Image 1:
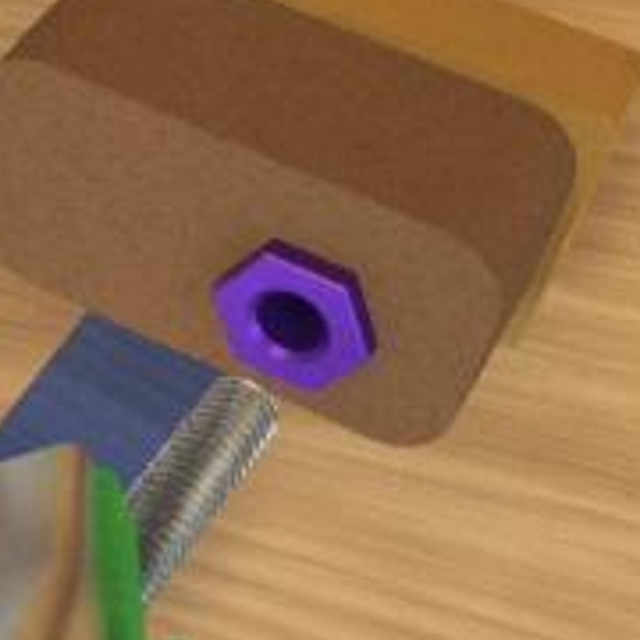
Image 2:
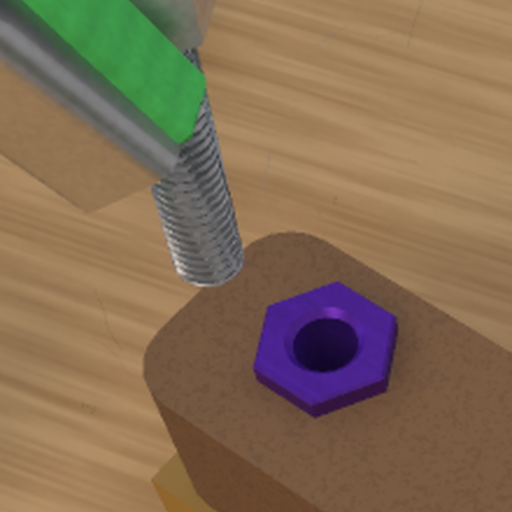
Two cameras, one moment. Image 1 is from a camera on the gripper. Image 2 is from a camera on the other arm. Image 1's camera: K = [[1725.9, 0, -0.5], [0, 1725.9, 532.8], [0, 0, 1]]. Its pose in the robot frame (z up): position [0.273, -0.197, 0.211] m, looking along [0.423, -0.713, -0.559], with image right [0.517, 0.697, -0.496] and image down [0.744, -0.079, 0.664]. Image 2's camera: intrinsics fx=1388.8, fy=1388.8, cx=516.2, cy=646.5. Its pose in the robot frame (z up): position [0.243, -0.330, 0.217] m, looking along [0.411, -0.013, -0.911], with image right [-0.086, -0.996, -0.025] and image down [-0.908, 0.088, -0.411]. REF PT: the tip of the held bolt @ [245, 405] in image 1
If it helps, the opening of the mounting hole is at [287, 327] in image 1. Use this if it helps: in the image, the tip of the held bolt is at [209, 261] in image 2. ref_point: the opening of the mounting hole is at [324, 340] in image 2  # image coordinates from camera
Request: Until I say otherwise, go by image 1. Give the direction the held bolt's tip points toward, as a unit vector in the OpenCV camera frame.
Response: [0.54, -0.66, 0.53]
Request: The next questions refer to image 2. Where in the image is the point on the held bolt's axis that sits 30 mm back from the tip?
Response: [152, 45]
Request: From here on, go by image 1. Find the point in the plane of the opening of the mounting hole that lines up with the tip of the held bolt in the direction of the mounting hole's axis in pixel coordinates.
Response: [335, 270]
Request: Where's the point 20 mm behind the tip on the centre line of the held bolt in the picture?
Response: [146, 538]
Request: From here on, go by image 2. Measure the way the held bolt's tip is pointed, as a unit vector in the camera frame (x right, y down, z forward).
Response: [-0.03, 0.41, 0.91]
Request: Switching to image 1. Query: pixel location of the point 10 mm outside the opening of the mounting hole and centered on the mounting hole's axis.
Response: [250, 381]
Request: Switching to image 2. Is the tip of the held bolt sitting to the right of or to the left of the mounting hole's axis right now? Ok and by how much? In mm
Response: Left, 10.5 mm
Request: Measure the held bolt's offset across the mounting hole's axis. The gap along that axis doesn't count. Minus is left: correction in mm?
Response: 10.5 mm
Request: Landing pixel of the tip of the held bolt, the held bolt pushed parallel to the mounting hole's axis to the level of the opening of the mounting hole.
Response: [251, 383]
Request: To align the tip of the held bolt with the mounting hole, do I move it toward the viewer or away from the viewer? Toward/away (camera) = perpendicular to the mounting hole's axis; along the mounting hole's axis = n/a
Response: Away
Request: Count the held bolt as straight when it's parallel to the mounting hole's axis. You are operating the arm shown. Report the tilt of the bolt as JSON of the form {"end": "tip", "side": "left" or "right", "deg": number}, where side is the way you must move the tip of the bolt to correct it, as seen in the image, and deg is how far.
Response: {"end": "tip", "side": "right", "deg": 3}
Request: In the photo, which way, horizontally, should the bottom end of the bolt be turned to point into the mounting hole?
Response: Right
